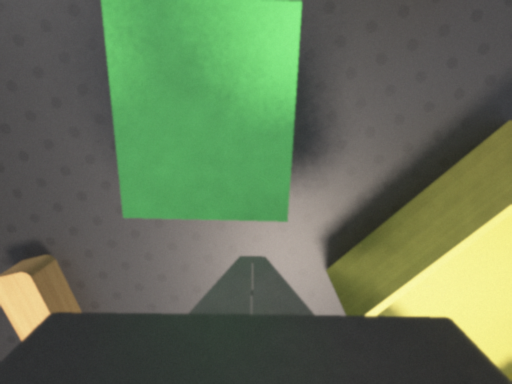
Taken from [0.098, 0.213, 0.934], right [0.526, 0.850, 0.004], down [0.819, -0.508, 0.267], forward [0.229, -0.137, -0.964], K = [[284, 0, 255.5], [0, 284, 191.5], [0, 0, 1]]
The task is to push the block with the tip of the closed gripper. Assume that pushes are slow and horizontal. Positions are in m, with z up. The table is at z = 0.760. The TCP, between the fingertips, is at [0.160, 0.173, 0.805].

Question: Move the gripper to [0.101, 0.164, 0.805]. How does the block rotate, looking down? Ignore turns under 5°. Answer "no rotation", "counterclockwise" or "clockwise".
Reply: clockwise
